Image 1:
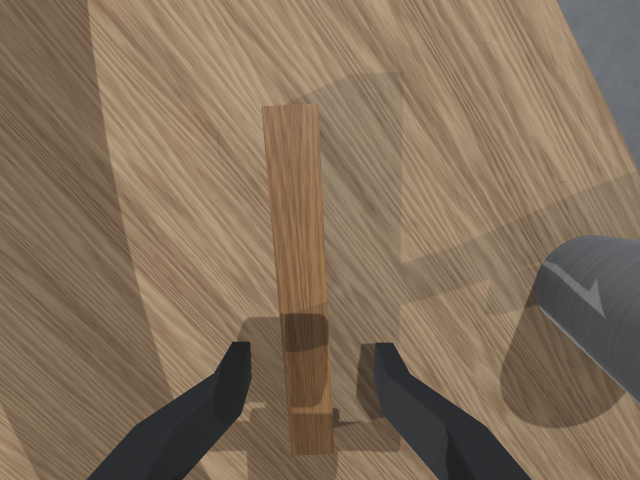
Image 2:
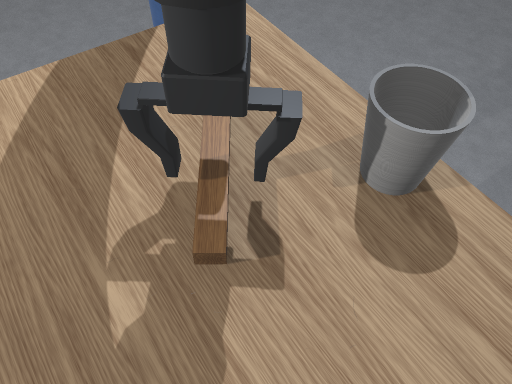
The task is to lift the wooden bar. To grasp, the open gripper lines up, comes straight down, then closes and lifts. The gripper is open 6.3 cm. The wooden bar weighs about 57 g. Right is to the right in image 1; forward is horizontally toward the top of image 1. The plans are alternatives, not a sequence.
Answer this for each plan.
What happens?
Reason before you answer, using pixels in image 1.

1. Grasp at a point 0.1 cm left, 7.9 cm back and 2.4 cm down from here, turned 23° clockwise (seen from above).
Open fingertips: (266, 428) and (356, 460)
Their height above the table: 0.7 cm
Way in: clear.
The fingers overlap it by 1.2 cm from their tips.
They meet a corner or a slope.
That's too steep for friction to hold.
Answer: It slips out as the fingers close.

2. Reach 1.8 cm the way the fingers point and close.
Open fingertips: (257, 341) and (368, 341)
Their height above the table: 1.2 cm
Way in: clear.
The fingers overlap it by 0.6 cm from their tips.
Width at the pads: 2.7 cm
Once gripped, the pads press on it about 5° from head-on.
Weight: about 57 g
Center of mass: (303, 297), 2.5 cm horizontally from the middle of where it's gripped
The pads can hold that.
Answer: It's held firmly, and lifts cleanly.

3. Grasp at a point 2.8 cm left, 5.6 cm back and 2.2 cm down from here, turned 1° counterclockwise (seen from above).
Open fingertips: (217, 419) and (319, 418)
Their height above the table: 0.9 cm
Way in: a finger hits the wooden bar at (333, 445).
Answer: A finger hits the wooden bar on the way in.

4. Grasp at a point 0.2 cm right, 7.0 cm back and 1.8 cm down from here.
Open fingertips: (266, 441) and (367, 441)
Their height above the table: 1.3 cm
Way in: clear.
The fingers overlap it by 0.6 cm from their tips.
Width at the pads: 2.6 cm
Once gripped, the pads press on it head-on.
Weight: about 57 g
Center of mass: (303, 297), 9.3 cm horizontally from the middle of where it's gripped
The pads can hold that.
Answer: It's held firmly, and lifts cleanly.

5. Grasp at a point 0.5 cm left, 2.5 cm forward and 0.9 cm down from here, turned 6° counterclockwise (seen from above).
Open fingertips: (242, 312) and (363, 302)
Their height above the table: 2.1 cm
Way in: clear.
Between the pads: nothing. They close 0.2 cm short of it.
Answer: The fingers miss it, and close on air.

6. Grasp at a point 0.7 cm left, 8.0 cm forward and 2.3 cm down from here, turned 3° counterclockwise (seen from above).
Open fingertips: (237, 201) and (358, 197)
Their height above the table: 0.7 cm
Way in: clear.
The fingers overlap it by 1.2 cm from their tips.
Width at the pads: 2.5 cm
Once gripped, the pads press on it head-on.
Weight: about 57 g
Center of mass: (303, 297), 5.5 cm horizontally from the middle of where it's gripped
The pads can hold that.
Answer: It's held firmly, and lifts cleanly.
